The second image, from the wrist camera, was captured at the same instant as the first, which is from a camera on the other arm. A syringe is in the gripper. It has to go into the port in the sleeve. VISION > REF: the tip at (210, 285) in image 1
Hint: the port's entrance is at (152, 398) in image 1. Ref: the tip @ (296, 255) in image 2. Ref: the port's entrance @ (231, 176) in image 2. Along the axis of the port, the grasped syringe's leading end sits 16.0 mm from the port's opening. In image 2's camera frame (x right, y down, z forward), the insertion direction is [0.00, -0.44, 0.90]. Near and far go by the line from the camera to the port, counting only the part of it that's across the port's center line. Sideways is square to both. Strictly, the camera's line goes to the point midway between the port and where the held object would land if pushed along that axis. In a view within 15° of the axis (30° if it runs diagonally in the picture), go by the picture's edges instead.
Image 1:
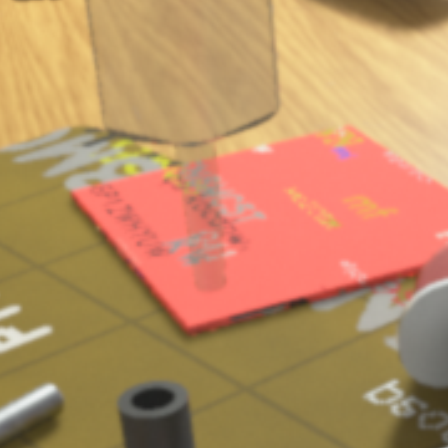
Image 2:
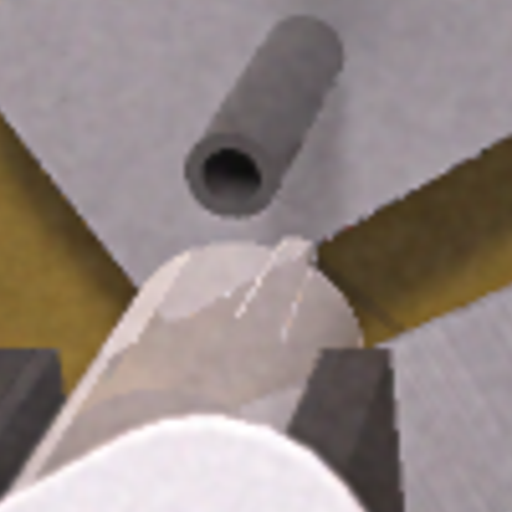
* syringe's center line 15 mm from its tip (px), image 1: (197, 162)
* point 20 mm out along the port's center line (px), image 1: (131, 251)
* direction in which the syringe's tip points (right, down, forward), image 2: [0.00, -0.43, 0.90]
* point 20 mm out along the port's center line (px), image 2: (181, 260)
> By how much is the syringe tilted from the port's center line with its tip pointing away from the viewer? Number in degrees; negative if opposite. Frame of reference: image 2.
0.9
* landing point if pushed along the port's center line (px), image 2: (328, 188)
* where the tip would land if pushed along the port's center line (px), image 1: (224, 403)
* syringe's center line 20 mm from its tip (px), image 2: (247, 349)
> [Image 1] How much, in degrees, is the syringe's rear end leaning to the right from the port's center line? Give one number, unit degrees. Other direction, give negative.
0.2
